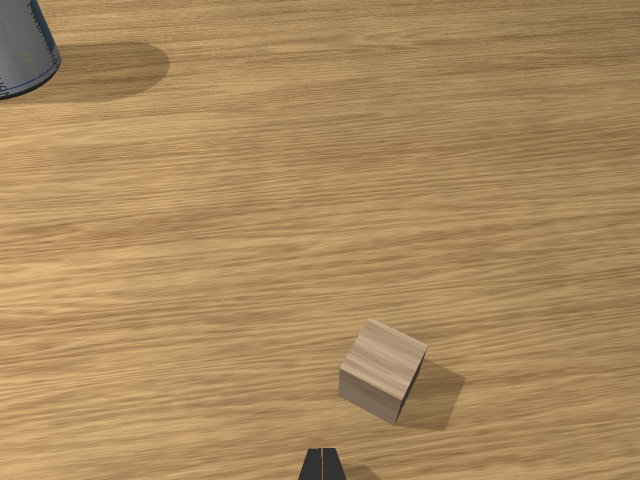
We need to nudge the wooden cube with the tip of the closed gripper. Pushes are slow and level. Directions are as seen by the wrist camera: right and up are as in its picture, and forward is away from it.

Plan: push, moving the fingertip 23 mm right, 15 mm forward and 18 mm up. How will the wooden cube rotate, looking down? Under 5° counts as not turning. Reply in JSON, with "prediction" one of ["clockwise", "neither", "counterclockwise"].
{"prediction": "counterclockwise"}
